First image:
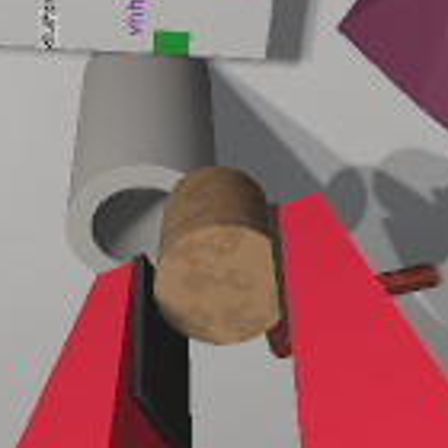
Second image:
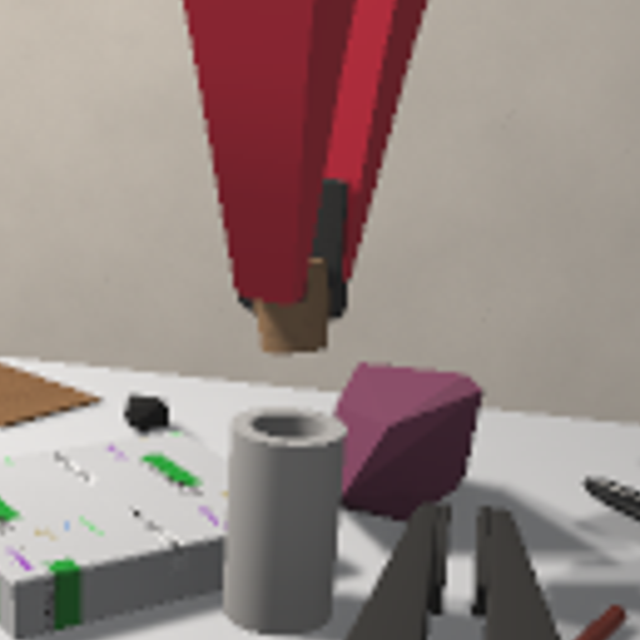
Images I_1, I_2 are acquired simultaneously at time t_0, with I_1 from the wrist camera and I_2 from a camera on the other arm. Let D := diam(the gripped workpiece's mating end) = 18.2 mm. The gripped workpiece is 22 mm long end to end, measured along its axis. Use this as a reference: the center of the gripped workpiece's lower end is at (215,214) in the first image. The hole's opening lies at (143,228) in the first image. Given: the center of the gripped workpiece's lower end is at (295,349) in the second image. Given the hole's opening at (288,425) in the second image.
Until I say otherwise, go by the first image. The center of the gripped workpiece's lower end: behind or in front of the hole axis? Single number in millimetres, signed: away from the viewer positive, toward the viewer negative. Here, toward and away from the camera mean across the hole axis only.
-14.0
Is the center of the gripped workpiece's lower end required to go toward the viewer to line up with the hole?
no
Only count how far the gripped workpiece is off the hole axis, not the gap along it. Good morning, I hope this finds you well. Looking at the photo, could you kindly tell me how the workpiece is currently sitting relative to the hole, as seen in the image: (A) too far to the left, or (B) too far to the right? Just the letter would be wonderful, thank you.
B
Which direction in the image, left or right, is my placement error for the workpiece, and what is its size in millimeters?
Right, 12.3 mm
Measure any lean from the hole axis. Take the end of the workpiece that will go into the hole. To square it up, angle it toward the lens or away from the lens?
Toward the lens
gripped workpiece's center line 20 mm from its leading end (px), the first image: (222,279)
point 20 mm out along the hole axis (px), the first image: (141,307)
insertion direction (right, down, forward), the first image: [0.00, -0.55, 0.84]
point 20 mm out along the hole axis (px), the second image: (293,345)
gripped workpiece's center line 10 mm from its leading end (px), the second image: (292,309)
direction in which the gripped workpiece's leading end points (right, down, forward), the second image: [0.05, 0.97, 0.23]
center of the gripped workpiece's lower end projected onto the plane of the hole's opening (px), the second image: (291,401)
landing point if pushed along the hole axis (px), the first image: (212,163)
